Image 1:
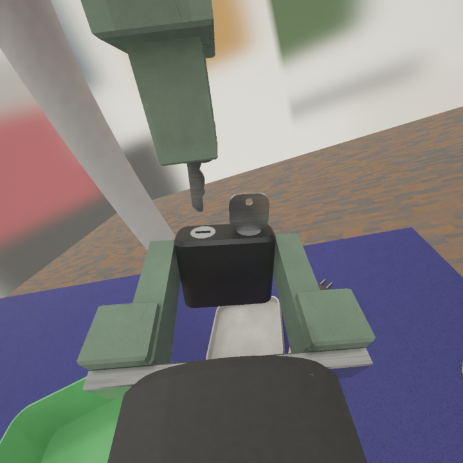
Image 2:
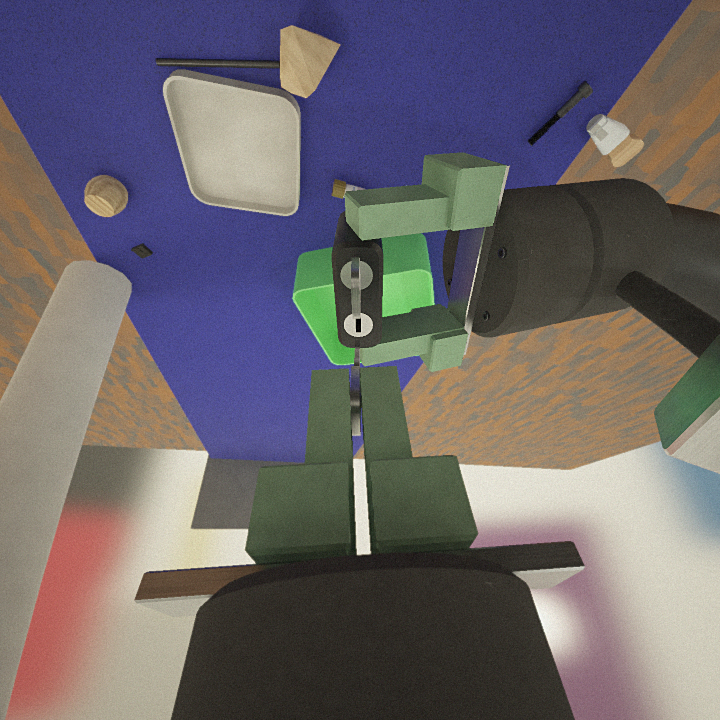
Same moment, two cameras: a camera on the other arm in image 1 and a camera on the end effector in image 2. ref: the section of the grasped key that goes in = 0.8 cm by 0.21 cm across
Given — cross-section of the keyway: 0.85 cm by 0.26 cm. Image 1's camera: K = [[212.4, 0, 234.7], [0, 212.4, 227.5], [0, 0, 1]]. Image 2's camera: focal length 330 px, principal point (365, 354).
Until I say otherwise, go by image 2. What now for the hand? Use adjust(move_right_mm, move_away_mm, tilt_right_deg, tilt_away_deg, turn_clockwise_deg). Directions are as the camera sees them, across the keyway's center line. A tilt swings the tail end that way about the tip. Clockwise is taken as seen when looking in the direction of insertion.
adjust(0.1, 0.0, 0, 0, 0)

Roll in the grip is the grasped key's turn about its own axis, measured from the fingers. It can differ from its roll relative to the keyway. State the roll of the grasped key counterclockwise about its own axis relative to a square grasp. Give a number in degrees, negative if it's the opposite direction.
0
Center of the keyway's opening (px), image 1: (203, 232)
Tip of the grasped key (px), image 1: (200, 210)
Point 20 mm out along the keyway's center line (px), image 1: (199, 198)
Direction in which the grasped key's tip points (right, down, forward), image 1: [0.03, 0.89, 0.46]
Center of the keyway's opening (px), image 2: (358, 325)
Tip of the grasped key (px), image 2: (357, 341)
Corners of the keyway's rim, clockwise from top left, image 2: (355, 317), (360, 317), (361, 332), (355, 332)
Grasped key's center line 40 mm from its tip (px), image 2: (355, 408)
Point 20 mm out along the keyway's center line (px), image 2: (357, 351)
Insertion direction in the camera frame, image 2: [0.00, -0.64, 0.77]
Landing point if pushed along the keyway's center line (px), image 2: (358, 325)
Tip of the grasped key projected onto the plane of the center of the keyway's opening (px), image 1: (203, 231)
